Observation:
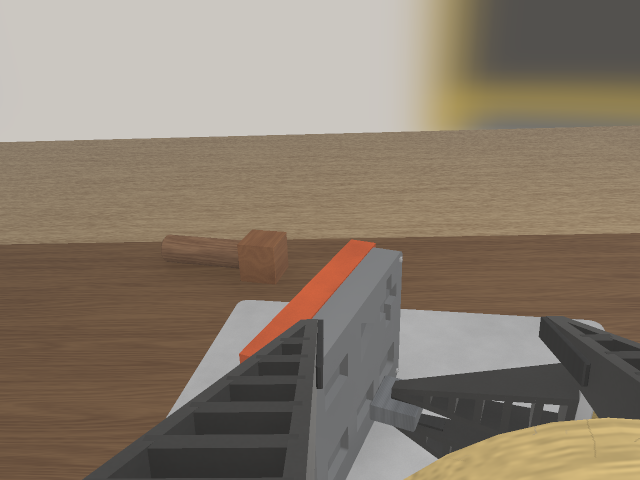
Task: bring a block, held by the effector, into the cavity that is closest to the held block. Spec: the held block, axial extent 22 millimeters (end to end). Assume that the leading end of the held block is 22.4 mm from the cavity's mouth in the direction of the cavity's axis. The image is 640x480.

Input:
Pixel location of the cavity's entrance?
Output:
[336, 381]
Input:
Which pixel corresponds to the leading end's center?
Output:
[377, 396]
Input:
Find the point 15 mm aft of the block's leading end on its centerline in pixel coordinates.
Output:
[406, 404]
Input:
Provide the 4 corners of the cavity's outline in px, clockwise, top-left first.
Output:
[347, 352], [348, 376], [325, 412], [324, 387]
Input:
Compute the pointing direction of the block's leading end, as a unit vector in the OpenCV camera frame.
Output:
[-0.91, -0.14, 0.39]
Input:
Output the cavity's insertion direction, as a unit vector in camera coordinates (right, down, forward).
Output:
[-0.91, -0.14, 0.39]
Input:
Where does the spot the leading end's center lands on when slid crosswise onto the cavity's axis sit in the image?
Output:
[378, 392]
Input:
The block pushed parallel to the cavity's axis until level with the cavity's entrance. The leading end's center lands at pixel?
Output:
[334, 385]
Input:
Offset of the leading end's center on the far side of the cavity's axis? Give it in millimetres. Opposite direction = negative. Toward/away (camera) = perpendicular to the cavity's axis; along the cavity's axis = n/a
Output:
-1.9
